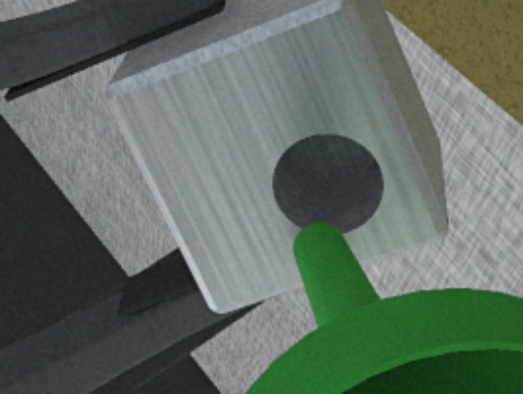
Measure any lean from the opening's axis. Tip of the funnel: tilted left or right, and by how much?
Left by 14°
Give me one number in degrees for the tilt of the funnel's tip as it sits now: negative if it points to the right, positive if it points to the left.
+14°
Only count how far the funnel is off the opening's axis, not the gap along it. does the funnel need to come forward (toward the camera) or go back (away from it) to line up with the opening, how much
forward, 9.2 mm
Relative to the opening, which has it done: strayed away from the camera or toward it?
away
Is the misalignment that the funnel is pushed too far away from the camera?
Yes
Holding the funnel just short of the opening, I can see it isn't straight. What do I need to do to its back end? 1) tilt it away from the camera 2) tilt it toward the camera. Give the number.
1
